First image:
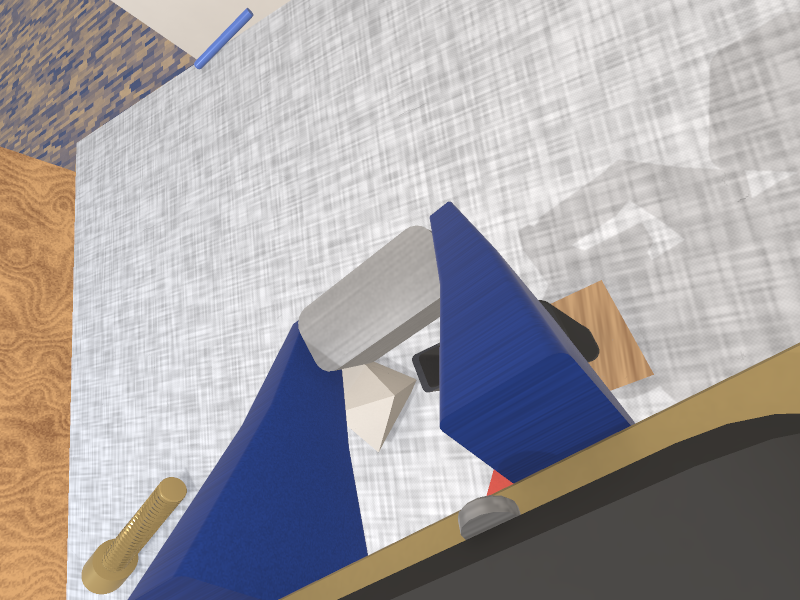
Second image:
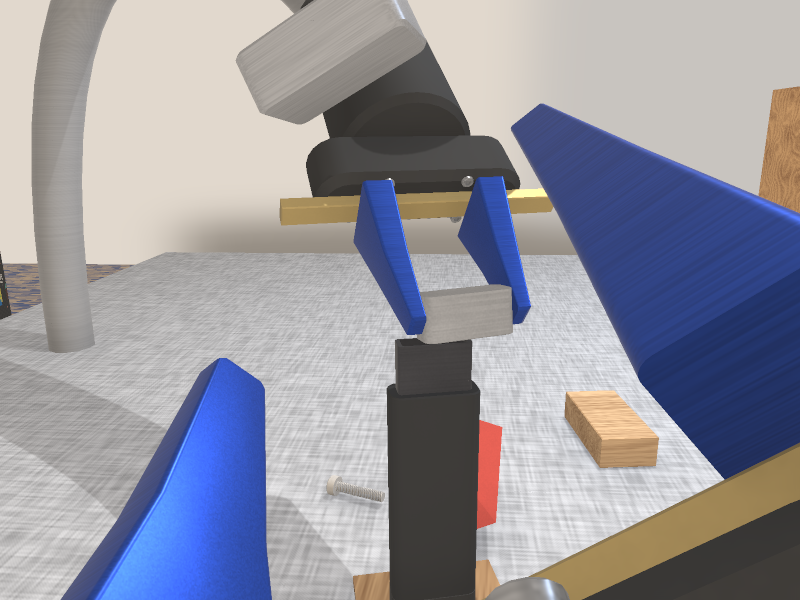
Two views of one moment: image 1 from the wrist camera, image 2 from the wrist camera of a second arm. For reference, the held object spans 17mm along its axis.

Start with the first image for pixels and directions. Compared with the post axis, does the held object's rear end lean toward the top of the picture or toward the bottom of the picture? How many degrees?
4° down
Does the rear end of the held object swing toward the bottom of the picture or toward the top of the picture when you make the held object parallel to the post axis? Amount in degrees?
4° up
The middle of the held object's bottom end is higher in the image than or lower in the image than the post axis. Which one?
Higher
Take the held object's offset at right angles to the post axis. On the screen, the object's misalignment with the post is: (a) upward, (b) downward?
(a) upward
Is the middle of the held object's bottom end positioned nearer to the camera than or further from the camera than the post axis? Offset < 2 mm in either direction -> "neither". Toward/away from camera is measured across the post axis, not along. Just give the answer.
Further
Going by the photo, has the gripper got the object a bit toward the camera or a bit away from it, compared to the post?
A bit away from the camera, 15.6 mm.
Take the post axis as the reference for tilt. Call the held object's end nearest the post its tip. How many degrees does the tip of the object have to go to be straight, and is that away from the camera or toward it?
5°, toward the camera
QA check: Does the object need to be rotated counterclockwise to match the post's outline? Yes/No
No
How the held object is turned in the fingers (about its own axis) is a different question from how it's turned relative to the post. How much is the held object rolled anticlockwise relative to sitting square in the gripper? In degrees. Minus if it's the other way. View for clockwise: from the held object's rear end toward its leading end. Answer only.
0
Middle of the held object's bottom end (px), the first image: (403, 303)
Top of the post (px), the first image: (471, 350)
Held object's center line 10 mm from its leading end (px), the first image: (385, 302)
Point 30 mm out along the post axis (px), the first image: (413, 346)
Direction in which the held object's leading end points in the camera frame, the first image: [0.40, 0.04, 0.92]
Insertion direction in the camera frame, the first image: [0.47, 0.12, 0.88]
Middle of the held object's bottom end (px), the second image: (465, 335)
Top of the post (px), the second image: (433, 340)
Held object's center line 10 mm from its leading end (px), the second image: (463, 308)
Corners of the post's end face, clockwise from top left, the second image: (394, 339), (466, 334), (473, 342), (398, 347)
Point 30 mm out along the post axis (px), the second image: (433, 266)
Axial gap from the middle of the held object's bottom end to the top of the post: 6.6 mm
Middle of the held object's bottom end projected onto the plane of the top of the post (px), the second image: (464, 352)
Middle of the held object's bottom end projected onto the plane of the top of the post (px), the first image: (416, 306)
